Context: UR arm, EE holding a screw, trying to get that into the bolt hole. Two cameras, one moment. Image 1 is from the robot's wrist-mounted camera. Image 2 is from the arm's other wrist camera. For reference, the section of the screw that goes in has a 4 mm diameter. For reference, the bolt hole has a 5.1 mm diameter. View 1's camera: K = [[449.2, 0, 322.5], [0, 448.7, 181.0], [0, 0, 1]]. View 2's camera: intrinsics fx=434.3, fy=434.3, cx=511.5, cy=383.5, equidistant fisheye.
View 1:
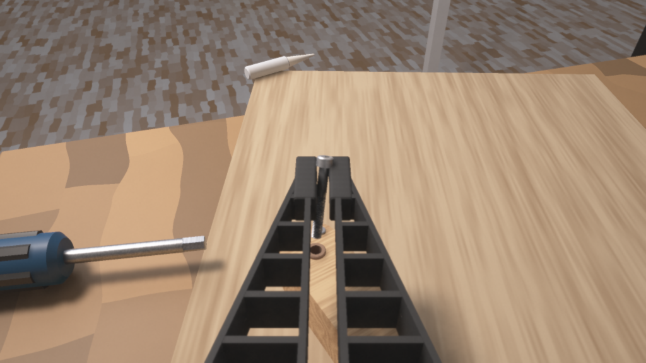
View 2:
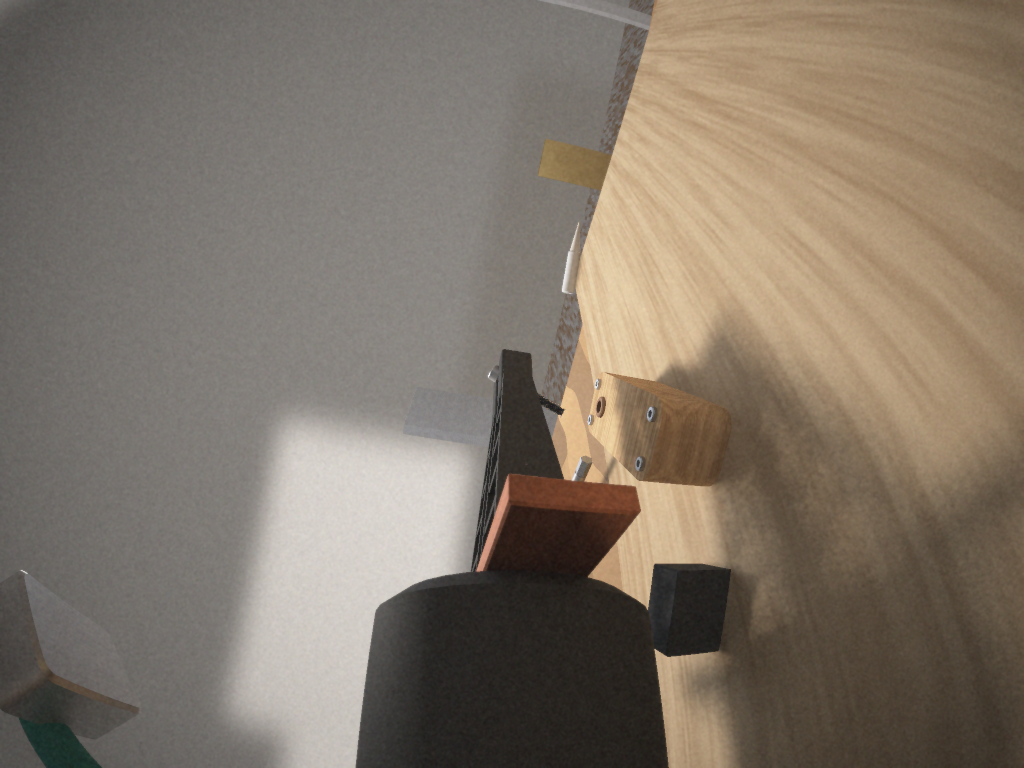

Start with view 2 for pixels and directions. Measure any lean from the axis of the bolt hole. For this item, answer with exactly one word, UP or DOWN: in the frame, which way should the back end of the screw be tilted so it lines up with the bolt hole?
DOWN
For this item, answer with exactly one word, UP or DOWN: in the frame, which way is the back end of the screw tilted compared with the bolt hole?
UP
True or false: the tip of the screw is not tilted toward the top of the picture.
True
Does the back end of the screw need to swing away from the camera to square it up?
No
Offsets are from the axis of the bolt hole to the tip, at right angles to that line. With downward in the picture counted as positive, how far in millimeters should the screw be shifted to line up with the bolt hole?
-4.5 mm
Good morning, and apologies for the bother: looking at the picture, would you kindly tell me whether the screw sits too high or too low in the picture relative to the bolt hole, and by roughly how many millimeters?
Too low, by 4.5 mm
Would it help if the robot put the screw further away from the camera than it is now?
Yes
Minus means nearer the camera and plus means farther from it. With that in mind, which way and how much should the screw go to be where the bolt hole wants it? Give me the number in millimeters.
+5.6 mm
